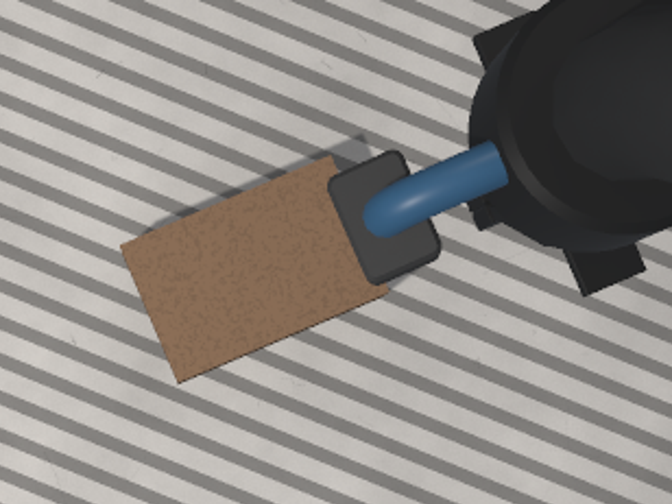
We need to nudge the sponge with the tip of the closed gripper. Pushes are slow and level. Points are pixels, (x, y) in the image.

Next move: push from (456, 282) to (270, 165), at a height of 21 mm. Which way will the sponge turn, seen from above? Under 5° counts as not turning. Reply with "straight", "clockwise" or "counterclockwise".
counterclockwise
